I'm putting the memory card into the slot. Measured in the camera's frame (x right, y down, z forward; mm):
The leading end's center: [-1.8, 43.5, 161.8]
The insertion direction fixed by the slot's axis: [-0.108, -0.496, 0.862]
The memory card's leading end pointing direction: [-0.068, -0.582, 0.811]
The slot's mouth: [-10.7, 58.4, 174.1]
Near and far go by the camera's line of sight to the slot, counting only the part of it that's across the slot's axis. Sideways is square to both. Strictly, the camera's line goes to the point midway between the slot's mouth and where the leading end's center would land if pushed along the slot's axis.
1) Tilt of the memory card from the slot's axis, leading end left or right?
Right

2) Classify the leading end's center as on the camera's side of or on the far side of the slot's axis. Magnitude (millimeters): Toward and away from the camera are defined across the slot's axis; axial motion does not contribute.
18.6 mm to the camera's side

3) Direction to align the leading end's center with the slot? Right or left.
Left

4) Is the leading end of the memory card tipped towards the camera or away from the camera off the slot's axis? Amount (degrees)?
6° towards
